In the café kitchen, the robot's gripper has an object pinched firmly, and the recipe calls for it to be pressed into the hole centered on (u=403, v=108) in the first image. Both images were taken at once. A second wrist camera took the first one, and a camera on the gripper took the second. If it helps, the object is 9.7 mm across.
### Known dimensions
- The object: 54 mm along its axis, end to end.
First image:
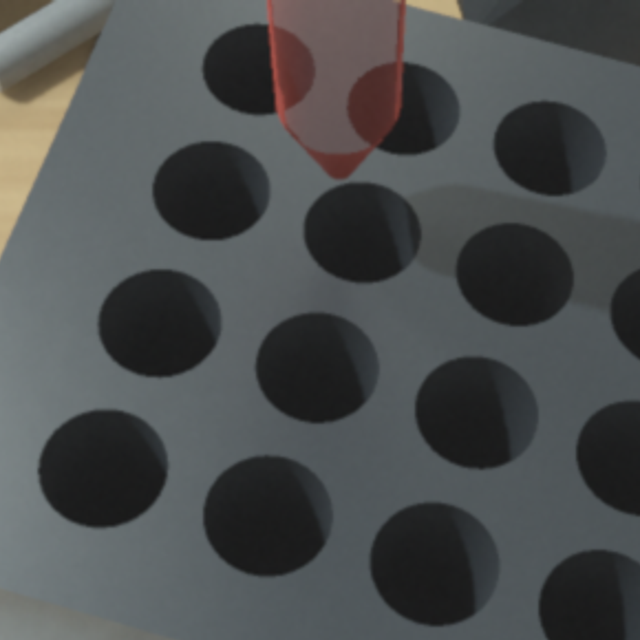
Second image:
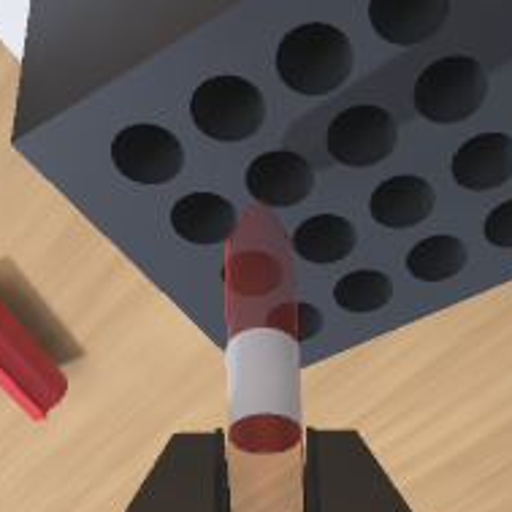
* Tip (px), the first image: (339, 167)
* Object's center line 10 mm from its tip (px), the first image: (338, 90)
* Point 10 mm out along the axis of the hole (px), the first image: (414, 29)
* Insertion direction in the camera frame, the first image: [-0.05, 0.33, 0.94]
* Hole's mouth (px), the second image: (227, 109)
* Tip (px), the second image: (258, 205)
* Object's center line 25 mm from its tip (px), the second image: (262, 340)
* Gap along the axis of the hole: 6 mm
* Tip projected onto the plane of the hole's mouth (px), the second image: (257, 179)
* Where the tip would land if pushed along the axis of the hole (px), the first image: (337, 206)
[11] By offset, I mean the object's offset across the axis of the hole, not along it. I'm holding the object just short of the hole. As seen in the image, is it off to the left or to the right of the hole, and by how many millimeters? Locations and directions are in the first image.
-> To the left, 5 mm
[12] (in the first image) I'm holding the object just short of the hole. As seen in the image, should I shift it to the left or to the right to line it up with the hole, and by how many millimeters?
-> To the right, 5 mm
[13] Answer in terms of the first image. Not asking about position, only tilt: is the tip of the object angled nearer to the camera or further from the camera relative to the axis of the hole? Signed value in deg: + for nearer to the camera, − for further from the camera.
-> -2
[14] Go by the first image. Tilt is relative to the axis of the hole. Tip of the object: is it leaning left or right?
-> Right.
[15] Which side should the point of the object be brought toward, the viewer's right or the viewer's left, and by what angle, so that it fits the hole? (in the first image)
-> The viewer's left, 3°
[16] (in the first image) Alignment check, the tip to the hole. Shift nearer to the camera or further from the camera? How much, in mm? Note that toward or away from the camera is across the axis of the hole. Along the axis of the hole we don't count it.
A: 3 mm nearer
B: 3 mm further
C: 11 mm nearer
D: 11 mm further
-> D
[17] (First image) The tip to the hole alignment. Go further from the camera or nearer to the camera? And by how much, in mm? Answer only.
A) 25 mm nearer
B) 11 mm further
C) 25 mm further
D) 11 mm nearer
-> B
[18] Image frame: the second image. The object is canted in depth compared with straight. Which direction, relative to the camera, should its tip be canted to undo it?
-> Away from the camera
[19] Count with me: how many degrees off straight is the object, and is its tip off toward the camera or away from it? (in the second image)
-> 3 degrees, toward the camera.
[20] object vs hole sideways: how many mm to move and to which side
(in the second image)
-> 4 mm, left
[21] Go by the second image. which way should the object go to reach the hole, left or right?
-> left
